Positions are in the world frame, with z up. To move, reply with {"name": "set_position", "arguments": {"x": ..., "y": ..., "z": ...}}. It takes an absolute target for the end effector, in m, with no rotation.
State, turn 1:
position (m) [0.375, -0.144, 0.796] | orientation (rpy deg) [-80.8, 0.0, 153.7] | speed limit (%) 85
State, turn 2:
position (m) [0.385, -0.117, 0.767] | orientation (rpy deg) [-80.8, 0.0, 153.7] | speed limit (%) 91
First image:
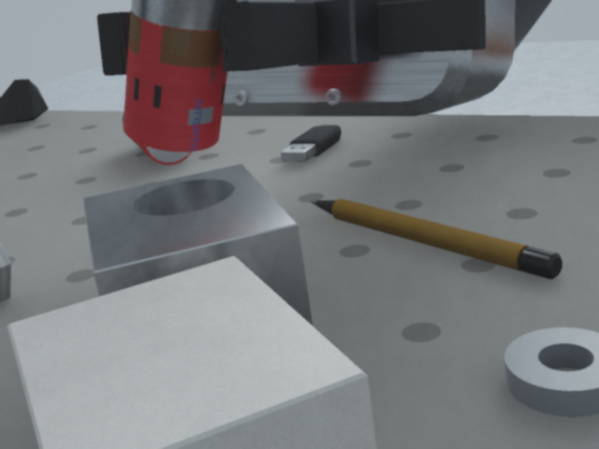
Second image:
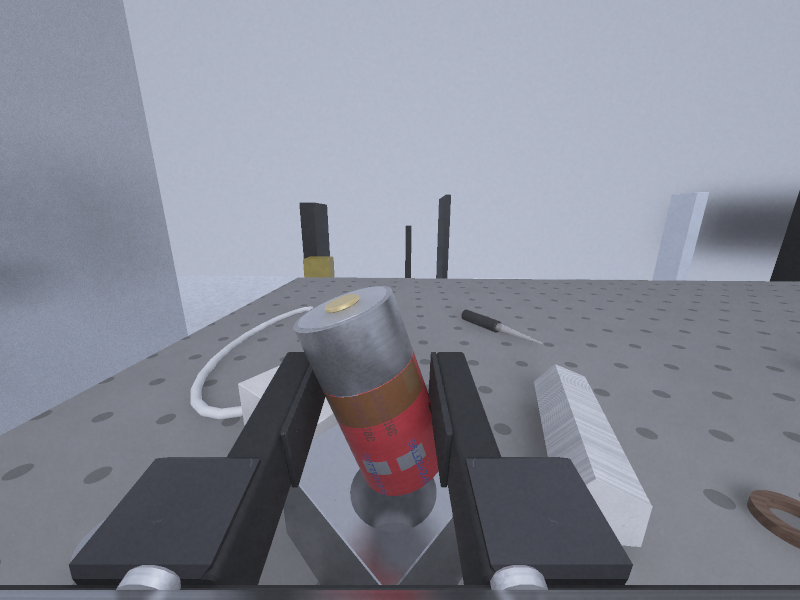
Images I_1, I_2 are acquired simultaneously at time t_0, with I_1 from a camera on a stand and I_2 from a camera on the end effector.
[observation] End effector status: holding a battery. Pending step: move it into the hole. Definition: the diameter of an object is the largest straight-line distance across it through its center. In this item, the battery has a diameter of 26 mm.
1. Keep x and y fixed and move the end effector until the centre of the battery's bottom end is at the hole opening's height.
{"name": "set_position", "arguments": {"x": 0.385, "y": -0.117, "z": 0.750}}
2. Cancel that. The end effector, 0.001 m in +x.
{"name": "set_position", "arguments": {"x": 0.386, "y": -0.117, "z": 0.767}}
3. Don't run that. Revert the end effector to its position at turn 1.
{"name": "set_position", "arguments": {"x": 0.375, "y": -0.144, "z": 0.796}}
